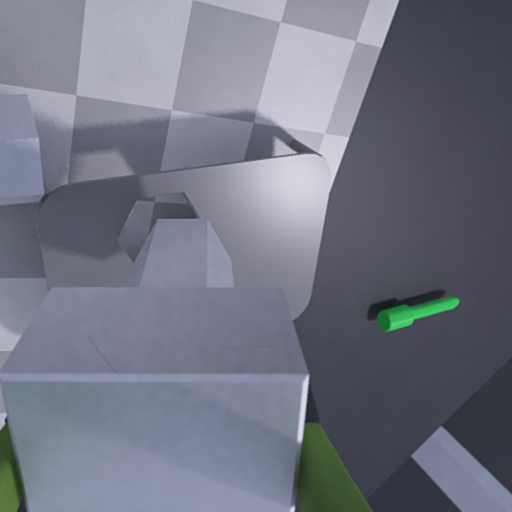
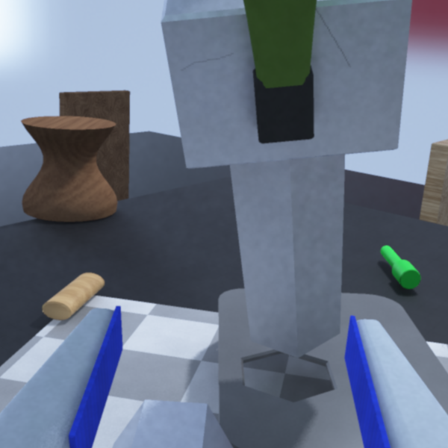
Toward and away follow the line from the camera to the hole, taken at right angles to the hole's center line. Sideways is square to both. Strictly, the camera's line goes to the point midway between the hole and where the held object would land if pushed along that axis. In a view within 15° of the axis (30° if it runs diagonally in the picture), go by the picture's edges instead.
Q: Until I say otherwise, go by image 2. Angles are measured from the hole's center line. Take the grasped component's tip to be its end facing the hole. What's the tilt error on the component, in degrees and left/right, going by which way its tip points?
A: 6° right

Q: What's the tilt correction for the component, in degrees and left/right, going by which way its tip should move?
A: 6° left

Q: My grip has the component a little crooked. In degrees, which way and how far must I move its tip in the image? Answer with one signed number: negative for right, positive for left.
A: 6°

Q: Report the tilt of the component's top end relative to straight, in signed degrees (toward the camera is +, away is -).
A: +25°

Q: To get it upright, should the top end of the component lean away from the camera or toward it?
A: away

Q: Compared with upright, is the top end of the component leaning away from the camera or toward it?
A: toward

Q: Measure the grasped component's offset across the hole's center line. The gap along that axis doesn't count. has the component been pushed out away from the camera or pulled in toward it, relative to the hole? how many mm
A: pushed out away from the camera, 1.1 mm

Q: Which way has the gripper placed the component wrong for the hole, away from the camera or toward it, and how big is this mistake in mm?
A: Away from the camera, 1.1 mm.

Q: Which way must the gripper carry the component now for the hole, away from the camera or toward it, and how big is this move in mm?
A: Toward the camera, 1.1 mm.
